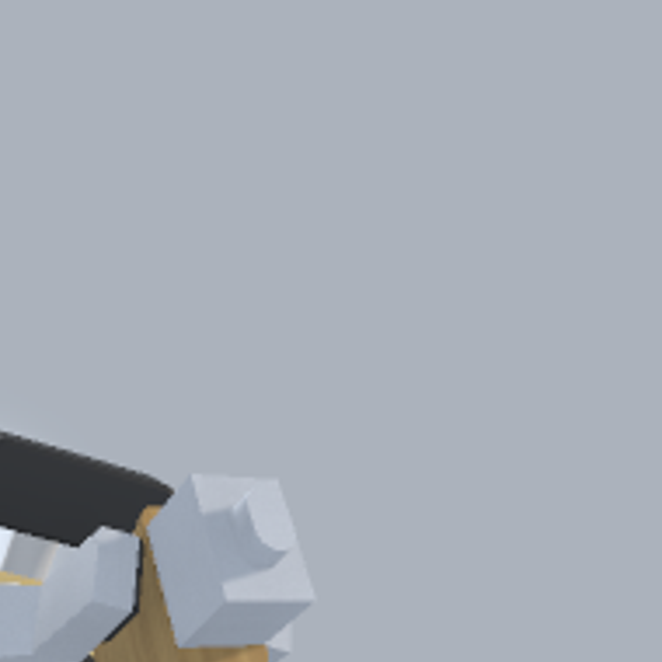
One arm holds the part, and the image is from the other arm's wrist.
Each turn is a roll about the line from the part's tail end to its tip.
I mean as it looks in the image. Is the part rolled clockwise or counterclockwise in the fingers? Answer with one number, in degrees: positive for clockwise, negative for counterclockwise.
-17
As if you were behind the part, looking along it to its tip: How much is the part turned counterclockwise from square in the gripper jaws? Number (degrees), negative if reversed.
-17
